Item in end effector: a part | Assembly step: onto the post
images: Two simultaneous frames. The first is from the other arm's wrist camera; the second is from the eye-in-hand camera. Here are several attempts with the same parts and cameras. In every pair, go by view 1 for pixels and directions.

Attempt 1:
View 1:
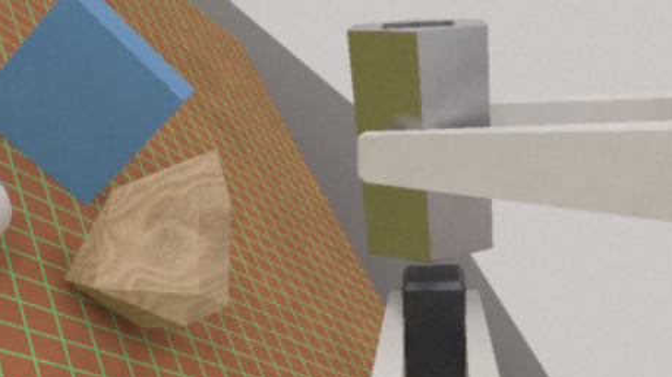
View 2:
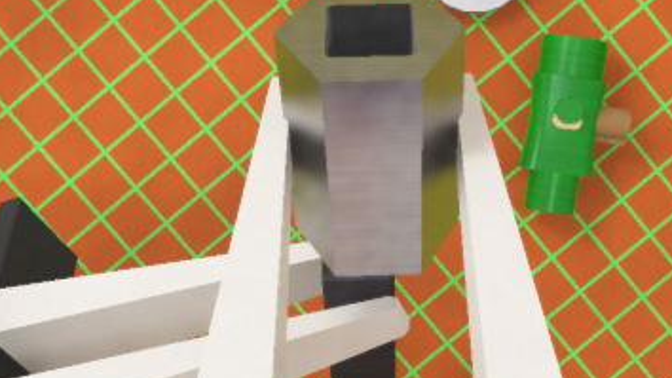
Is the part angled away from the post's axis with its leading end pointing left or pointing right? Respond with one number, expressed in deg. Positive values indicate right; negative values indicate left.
+2

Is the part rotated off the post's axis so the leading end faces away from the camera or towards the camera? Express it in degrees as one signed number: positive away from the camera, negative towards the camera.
0

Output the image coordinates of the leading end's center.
[430, 240]

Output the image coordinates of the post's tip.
[433, 273]

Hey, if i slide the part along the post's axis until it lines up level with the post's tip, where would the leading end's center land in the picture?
[431, 267]

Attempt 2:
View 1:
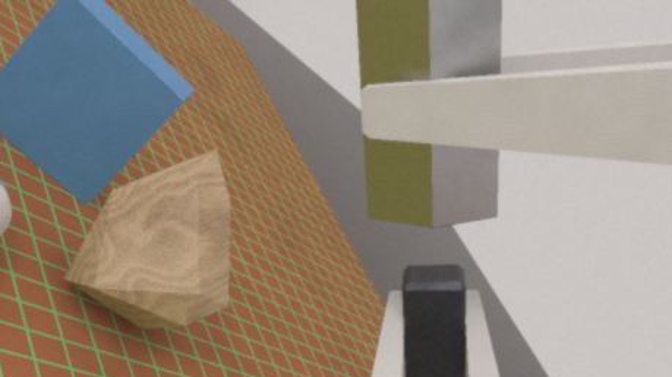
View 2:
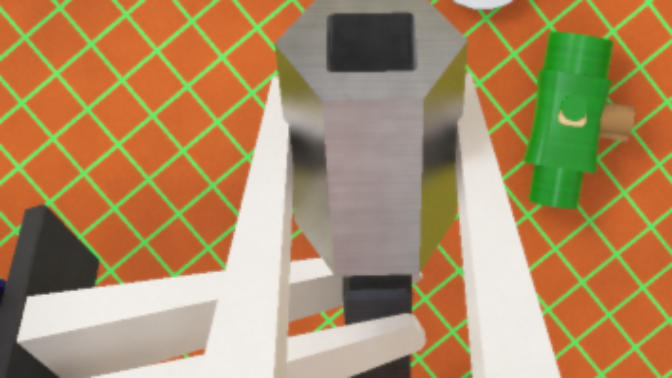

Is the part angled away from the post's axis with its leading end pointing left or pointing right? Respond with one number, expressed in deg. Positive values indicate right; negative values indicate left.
0

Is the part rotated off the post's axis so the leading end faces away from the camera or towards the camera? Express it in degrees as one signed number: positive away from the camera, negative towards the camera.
0

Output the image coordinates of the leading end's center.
[432, 208]

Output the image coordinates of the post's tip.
[433, 273]

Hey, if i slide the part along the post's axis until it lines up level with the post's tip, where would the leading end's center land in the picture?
[433, 273]

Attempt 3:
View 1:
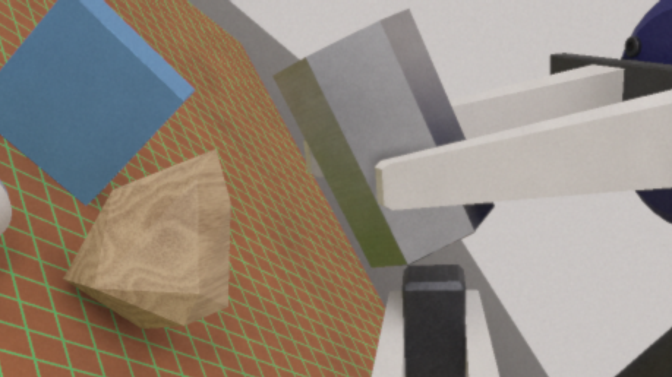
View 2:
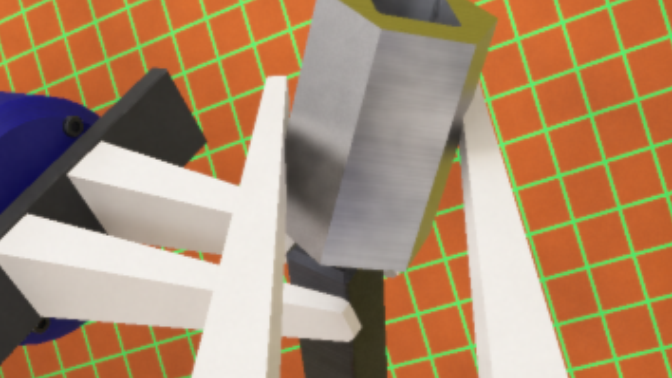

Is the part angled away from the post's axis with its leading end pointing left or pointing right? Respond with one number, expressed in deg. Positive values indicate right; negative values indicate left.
+24

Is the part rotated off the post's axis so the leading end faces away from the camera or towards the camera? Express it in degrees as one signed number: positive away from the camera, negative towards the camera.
-4

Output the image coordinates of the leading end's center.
[433, 238]

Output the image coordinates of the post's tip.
[433, 273]

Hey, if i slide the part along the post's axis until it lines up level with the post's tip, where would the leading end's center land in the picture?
[434, 266]

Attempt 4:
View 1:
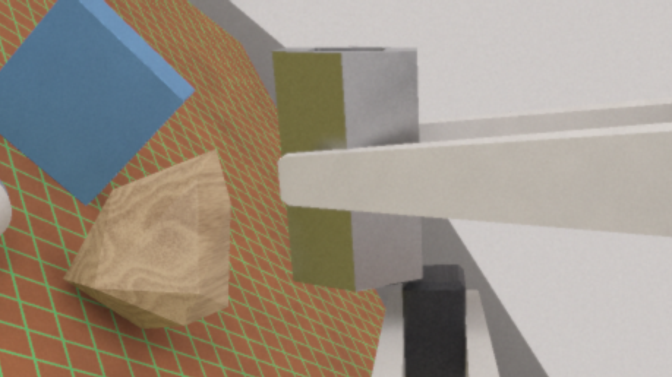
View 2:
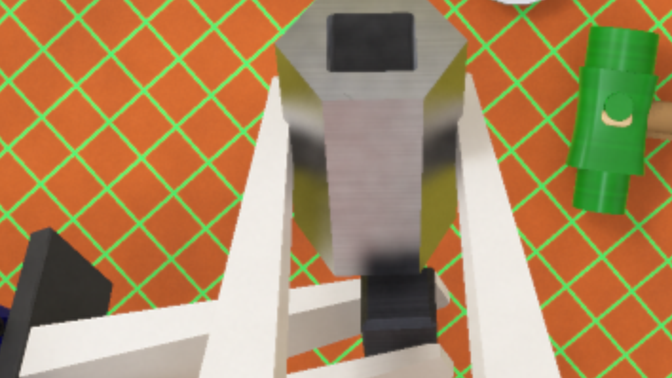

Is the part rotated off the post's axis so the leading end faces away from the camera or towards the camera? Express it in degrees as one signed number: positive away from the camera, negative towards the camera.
-3

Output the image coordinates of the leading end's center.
[360, 270]

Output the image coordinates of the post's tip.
[433, 273]

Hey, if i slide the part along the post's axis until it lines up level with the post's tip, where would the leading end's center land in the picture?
[361, 279]

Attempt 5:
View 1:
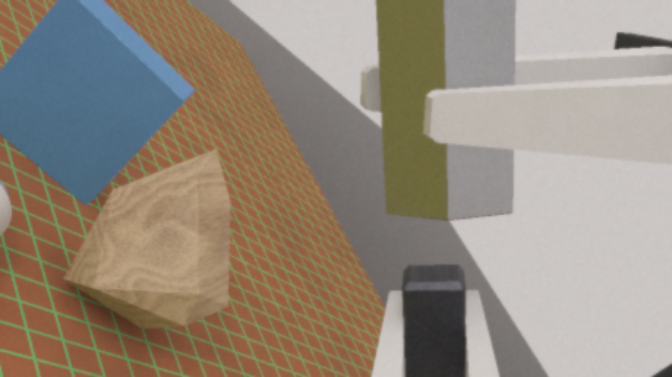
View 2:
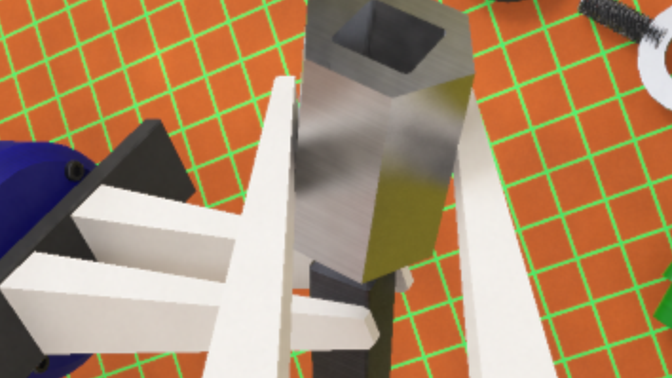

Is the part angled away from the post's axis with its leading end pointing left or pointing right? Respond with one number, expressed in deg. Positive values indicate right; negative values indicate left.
+1

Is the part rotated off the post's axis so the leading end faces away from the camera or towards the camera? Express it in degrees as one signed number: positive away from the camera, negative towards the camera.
-5

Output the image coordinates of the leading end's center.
[450, 207]

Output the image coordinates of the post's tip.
[433, 273]

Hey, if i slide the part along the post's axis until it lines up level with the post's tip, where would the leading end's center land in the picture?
[451, 267]

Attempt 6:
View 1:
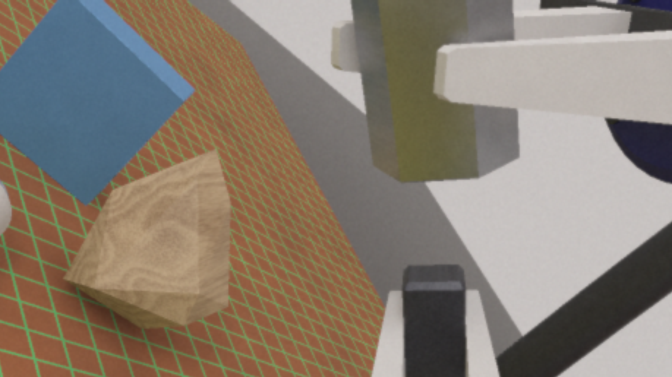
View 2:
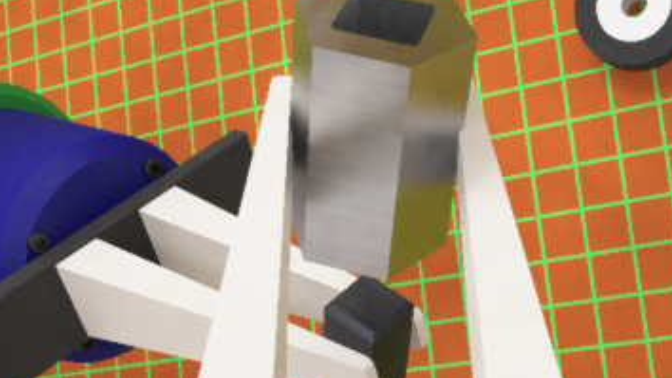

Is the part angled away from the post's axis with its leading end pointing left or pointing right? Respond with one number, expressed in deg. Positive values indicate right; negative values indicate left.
+5

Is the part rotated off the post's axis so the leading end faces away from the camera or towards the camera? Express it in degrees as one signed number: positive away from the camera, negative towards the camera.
+2

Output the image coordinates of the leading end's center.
[445, 162]

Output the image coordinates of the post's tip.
[433, 273]

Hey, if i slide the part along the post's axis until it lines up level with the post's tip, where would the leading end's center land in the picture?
[446, 273]
